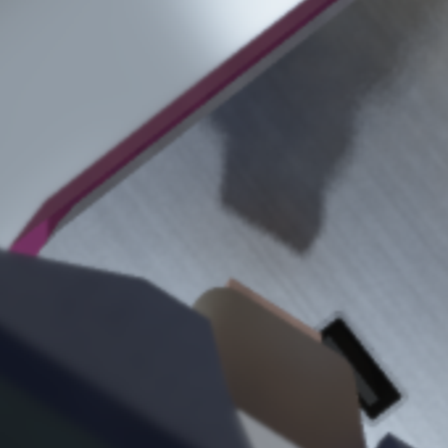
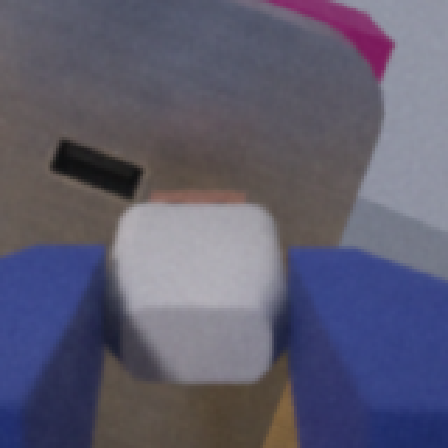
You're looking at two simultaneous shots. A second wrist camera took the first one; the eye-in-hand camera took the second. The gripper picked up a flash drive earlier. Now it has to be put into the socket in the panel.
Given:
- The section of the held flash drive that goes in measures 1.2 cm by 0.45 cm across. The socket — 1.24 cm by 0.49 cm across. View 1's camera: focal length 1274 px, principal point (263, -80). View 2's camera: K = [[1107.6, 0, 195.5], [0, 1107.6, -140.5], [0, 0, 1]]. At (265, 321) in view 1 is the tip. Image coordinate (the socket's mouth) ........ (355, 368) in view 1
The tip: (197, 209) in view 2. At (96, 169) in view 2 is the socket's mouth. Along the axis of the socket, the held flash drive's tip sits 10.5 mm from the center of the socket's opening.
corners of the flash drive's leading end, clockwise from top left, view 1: (230, 275), (322, 333), (300, 367), (208, 310)
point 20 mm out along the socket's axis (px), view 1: (369, 437)
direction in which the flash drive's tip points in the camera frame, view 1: [0.00, -0.01, 1.00]
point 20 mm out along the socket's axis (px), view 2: (80, 218)
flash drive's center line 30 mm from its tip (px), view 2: (196, 305)
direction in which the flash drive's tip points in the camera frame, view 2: [0.00, -0.01, 1.00]
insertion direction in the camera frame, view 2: [0.01, -0.01, 1.00]
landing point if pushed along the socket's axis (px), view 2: (197, 183)
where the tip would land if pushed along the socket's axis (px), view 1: (265, 293)
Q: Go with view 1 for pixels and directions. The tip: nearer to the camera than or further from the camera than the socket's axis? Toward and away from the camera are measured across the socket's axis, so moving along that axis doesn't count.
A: nearer
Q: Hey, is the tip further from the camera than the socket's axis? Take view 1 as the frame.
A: no
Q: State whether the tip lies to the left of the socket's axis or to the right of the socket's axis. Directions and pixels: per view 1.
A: left
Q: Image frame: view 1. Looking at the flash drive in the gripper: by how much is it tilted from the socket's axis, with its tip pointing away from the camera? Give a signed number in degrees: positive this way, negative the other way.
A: -0.3
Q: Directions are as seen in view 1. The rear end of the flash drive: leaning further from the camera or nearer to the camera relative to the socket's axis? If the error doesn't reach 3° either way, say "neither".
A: neither
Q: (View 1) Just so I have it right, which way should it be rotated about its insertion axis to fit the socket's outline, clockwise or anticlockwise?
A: Clockwise
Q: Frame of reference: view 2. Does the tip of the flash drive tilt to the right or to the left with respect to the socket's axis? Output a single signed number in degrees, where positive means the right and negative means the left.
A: 0.0
